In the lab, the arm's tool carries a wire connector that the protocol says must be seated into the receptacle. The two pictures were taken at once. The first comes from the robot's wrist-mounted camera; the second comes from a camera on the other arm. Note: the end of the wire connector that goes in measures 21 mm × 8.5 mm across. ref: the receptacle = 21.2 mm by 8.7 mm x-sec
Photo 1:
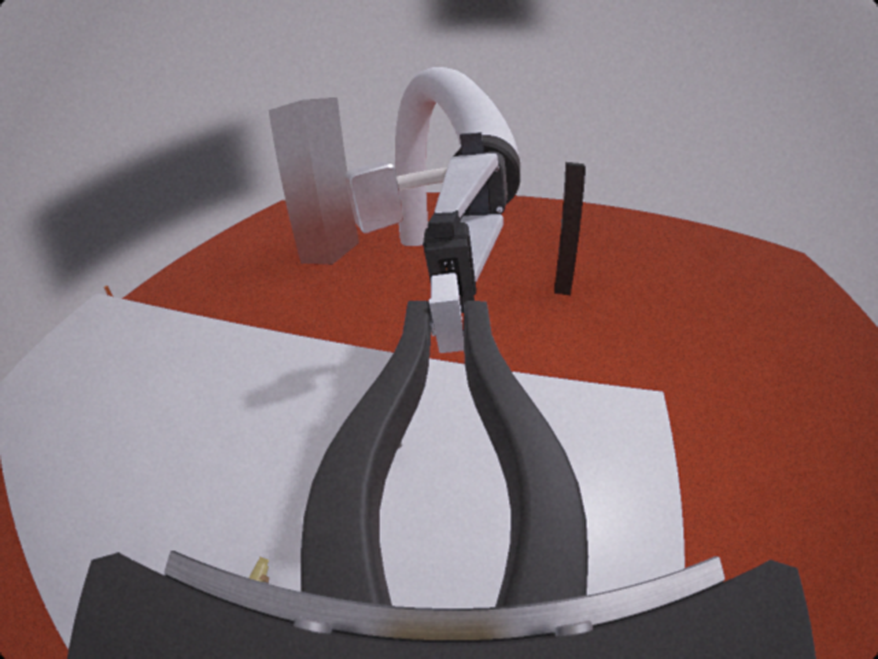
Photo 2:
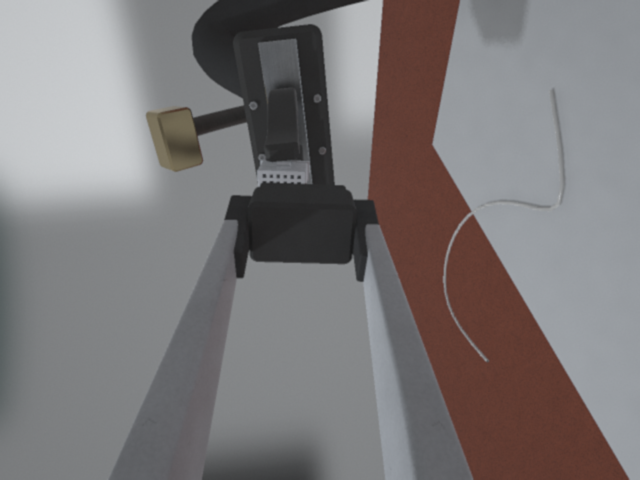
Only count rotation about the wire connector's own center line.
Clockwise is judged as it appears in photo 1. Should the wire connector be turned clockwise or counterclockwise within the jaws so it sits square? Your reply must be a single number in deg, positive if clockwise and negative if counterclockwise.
7
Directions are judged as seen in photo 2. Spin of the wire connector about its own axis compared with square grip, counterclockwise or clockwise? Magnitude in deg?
7° clockwise
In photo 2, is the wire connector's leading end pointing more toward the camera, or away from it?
Toward
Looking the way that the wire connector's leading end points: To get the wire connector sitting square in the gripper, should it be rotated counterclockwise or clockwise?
Clockwise
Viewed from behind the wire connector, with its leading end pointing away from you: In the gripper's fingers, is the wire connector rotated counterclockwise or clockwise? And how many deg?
7° counterclockwise
